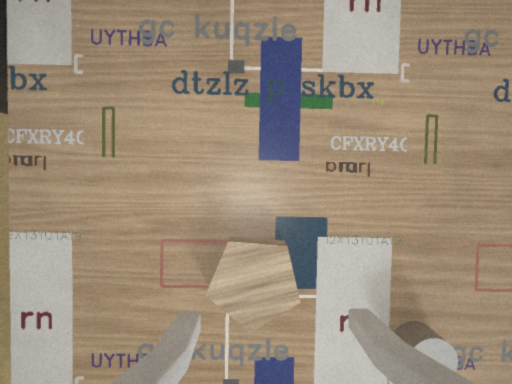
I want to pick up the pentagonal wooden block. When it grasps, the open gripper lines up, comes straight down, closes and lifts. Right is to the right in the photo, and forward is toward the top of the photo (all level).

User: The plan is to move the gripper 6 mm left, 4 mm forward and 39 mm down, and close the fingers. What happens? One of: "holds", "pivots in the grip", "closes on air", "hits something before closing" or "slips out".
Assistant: closes on air

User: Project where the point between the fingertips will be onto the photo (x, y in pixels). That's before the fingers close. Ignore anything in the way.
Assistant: [259, 282]

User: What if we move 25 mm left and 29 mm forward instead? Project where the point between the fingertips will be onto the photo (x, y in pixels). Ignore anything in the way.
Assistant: [217, 256]

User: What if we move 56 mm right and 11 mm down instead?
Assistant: [387, 308]

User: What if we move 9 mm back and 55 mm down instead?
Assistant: [267, 292]

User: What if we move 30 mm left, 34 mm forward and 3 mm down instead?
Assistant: [207, 244]

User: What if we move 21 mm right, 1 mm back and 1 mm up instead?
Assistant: [321, 322]

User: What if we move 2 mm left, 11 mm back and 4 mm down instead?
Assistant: [268, 339]
